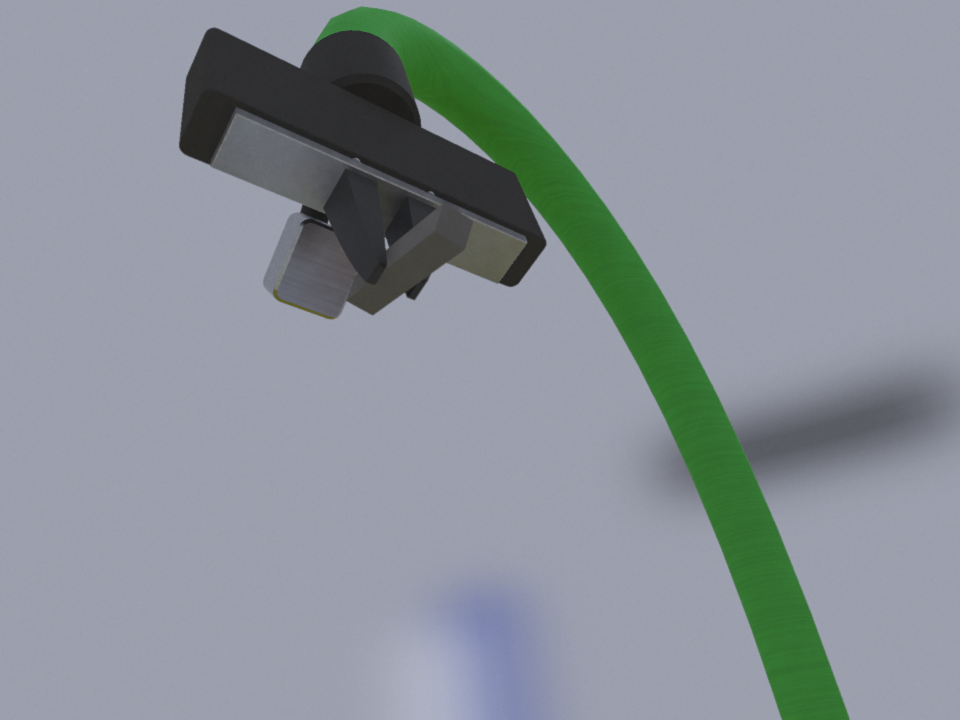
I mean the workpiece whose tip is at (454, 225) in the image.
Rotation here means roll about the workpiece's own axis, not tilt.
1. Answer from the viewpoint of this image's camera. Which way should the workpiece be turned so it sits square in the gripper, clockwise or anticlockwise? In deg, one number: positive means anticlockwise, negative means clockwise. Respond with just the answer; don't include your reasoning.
10
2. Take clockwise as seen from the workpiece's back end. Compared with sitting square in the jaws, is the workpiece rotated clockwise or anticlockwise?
anticlockwise
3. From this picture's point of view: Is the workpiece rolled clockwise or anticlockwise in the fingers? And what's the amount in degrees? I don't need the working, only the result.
10 degrees clockwise
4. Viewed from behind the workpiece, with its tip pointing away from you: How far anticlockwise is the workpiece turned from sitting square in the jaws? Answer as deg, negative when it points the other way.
10
